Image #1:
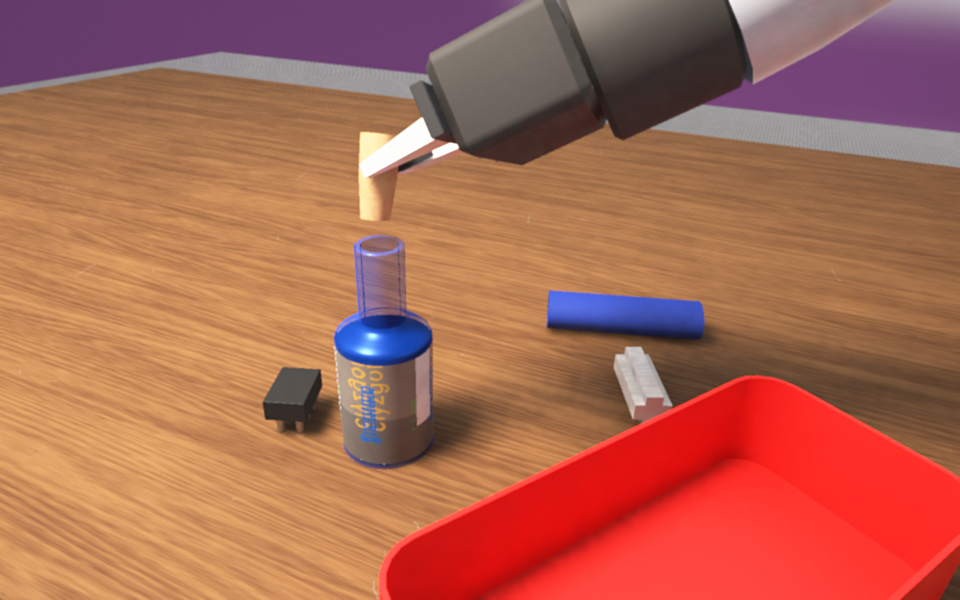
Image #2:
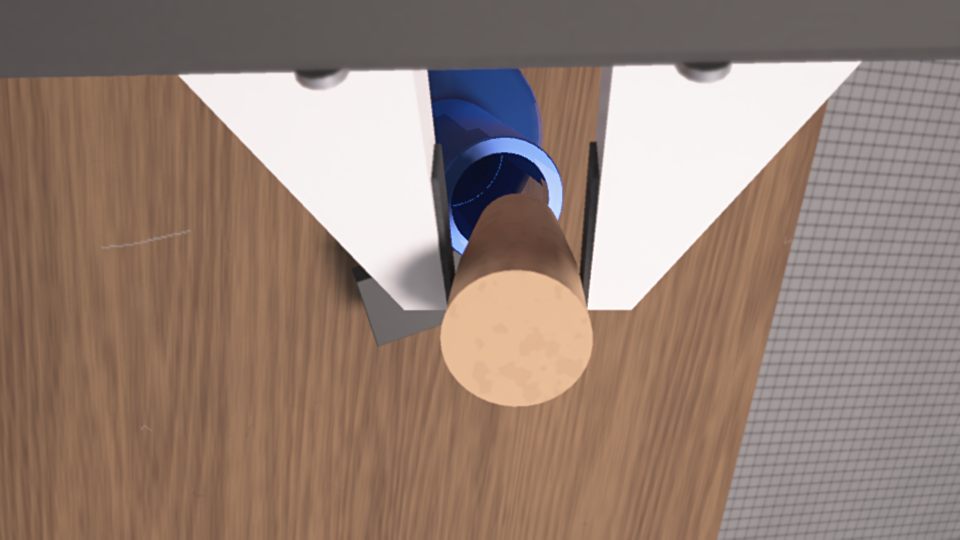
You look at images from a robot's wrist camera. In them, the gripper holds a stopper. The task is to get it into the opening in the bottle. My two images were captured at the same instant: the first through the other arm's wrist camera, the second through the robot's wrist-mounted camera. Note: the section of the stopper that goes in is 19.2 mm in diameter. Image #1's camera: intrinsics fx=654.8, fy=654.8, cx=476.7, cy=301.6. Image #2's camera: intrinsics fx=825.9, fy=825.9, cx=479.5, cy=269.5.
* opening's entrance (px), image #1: (379, 244)
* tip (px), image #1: (375, 219)
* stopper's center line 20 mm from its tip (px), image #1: (377, 180)
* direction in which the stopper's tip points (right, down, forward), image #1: [-0.10, 0.98, 0.19]
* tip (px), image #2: (518, 233)
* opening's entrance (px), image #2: (500, 202)
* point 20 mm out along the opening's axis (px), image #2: (533, 233)
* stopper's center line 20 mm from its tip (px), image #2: (517, 275)
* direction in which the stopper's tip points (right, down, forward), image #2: [0.05, -0.38, 0.92]
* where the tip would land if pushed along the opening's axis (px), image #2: (497, 212)
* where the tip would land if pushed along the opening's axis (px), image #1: (376, 243)

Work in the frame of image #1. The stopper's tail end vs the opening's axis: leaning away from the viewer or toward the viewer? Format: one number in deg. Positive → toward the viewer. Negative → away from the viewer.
-17

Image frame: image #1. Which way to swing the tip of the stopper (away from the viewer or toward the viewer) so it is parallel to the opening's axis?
away

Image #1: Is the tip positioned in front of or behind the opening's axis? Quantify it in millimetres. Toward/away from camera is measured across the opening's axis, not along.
1.5 mm behind

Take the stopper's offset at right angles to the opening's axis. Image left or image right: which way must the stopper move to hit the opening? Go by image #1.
Image right
